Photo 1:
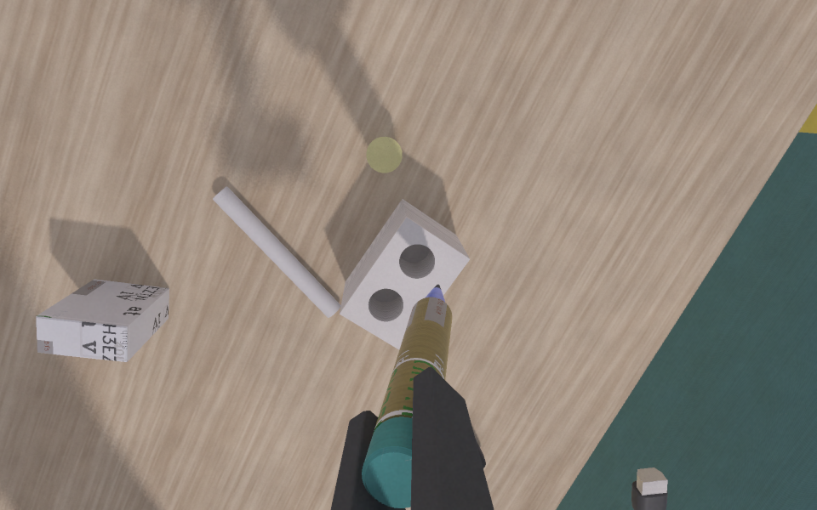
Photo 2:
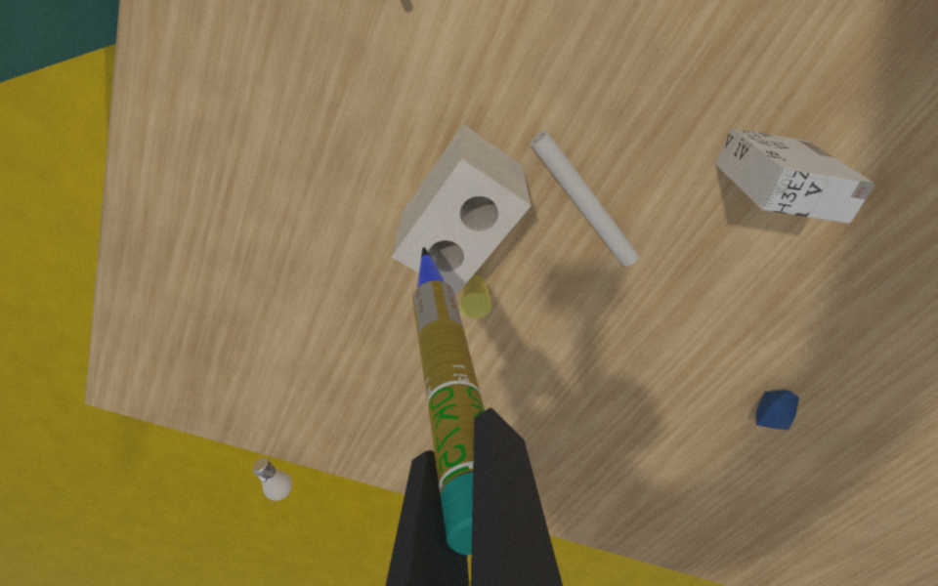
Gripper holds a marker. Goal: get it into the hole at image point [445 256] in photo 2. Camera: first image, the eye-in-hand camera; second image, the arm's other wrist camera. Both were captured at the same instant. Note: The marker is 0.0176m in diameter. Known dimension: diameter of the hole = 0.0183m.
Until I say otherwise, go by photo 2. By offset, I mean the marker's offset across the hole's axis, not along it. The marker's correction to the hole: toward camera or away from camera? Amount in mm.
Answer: Away from camera, 8.6 mm.
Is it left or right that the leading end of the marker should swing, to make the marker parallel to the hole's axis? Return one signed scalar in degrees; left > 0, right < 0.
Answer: -9.9
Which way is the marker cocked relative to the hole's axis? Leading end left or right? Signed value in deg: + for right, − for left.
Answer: -9.9
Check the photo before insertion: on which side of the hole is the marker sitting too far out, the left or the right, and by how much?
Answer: The left, 10.9 mm
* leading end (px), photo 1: [437, 285]
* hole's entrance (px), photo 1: [417, 261]
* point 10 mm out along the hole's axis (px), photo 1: [418, 267]
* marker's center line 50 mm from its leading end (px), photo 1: [429, 325]
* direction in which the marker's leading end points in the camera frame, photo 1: [0.12, -0.27, 0.96]
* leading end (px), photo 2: [424, 248]
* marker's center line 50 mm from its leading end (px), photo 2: [436, 312]
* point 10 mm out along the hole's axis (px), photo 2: [445, 267]
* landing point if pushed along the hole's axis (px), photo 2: [425, 238]
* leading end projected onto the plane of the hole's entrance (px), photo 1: [436, 279]
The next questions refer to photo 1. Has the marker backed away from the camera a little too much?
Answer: Yes
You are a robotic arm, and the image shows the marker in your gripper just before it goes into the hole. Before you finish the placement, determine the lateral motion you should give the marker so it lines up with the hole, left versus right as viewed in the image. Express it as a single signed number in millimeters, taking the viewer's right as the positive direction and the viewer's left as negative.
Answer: -6.8 mm
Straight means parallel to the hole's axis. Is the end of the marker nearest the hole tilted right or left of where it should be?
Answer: right
